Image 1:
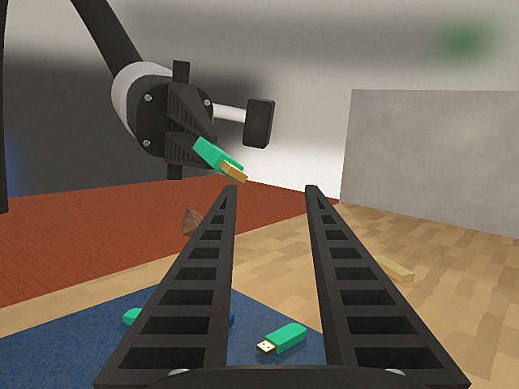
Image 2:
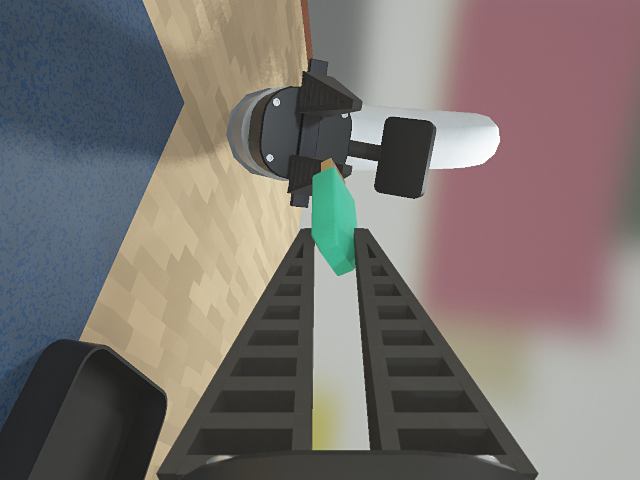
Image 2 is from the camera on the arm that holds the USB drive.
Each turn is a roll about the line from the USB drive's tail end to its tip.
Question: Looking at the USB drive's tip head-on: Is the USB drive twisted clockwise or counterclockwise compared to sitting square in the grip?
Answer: clockwise

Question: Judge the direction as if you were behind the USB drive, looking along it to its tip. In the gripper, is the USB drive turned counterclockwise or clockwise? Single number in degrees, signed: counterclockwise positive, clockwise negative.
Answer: 29

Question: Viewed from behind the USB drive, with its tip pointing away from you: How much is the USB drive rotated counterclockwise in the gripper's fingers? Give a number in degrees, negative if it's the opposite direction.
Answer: 29
